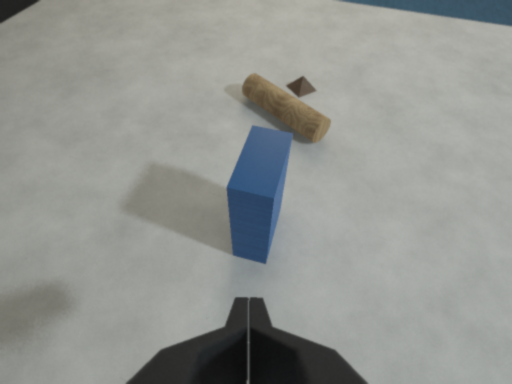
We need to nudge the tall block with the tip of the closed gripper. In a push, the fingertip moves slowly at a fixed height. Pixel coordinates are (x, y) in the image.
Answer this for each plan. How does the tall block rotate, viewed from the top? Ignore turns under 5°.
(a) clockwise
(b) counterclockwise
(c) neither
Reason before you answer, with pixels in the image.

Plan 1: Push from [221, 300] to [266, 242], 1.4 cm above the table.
Center of mass: [259, 200]
Looking along the push, its line passes 1.8 cm right of the center of mass.
Pushing on the right turns it counterclockwise.
Answer: b
